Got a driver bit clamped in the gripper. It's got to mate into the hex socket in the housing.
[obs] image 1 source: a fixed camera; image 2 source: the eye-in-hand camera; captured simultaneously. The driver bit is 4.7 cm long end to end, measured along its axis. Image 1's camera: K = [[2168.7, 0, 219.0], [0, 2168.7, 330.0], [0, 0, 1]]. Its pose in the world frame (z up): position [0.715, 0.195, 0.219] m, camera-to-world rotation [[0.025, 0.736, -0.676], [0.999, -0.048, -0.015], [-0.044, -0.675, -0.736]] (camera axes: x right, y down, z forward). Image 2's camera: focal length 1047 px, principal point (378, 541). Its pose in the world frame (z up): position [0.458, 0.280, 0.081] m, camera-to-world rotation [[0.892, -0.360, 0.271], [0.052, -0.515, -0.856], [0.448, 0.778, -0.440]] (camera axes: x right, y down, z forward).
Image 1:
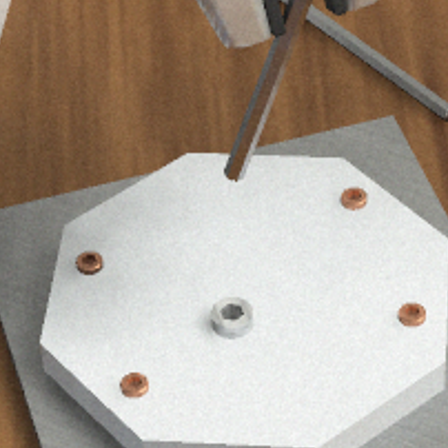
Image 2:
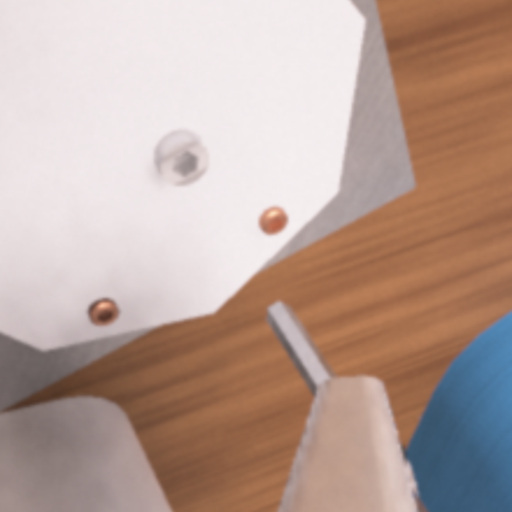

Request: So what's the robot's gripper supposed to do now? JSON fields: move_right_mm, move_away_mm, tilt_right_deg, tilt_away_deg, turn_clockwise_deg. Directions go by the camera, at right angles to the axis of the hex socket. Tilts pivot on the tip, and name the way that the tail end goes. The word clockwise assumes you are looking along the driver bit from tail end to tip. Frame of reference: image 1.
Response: {"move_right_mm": -1.3, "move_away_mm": 0.0, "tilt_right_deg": -20, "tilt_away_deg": -6, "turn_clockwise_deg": 1}

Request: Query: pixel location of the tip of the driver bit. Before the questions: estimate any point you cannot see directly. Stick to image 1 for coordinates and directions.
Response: (233, 176)

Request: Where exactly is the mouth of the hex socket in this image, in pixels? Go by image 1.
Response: (231, 312)

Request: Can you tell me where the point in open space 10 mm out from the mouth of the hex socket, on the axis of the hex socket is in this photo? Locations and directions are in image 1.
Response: (229, 266)

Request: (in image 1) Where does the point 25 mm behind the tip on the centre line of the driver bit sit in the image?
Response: (287, 35)

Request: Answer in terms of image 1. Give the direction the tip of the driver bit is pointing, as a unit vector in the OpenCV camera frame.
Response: [-0.29, 0.72, 0.63]

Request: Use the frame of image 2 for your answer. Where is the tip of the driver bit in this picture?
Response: (278, 313)

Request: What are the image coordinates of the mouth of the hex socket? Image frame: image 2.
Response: (185, 164)

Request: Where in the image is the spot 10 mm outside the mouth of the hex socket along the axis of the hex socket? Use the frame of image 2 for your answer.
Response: (216, 215)

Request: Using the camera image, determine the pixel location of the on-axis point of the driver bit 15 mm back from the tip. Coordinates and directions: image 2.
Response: (319, 377)

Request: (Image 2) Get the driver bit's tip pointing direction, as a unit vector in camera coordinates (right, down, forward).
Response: [-0.35, -0.59, 0.72]

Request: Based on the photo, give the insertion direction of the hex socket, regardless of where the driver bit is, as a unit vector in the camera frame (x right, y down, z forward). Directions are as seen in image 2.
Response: [-0.45, -0.78, 0.44]

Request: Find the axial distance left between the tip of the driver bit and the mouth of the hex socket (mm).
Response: 28 mm

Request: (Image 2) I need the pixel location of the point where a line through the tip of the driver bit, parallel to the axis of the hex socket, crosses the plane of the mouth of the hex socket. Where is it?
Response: (184, 155)

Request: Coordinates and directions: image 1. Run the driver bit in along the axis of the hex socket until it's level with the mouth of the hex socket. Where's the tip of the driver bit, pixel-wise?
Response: (240, 311)
